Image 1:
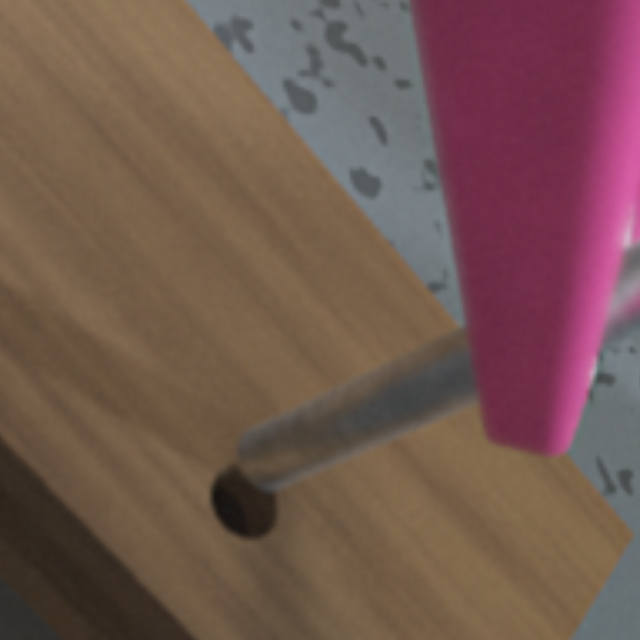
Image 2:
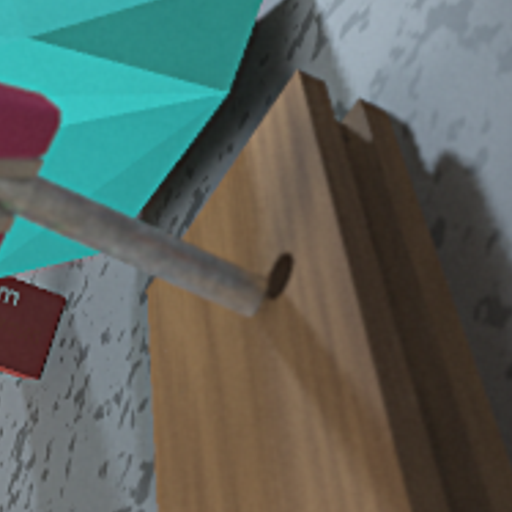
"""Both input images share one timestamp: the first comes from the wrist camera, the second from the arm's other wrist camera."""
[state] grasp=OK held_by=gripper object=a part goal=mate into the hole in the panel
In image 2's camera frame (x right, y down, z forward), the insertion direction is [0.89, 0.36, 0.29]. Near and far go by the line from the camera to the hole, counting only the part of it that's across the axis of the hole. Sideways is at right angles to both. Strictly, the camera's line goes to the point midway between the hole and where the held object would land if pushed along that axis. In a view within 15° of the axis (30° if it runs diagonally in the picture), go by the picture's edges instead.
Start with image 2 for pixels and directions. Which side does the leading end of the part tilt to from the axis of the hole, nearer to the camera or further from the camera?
Nearer
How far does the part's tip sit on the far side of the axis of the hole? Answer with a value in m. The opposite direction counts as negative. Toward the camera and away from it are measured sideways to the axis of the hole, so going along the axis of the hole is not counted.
0.0006
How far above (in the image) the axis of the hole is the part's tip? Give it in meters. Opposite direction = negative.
-0.0033
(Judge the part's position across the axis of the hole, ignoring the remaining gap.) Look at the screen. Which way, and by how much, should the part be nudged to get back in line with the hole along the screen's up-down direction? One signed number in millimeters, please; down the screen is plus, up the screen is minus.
-3.3 mm
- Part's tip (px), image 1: [262, 460]
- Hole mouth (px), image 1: [244, 502]
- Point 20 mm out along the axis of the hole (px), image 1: [398, 407]
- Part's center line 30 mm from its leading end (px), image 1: [545, 330]
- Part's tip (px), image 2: [258, 297]
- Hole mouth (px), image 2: [279, 275]
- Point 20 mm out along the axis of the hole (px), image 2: [127, 214]
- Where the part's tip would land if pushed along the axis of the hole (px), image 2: [267, 301]
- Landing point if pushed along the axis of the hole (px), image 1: [254, 465]
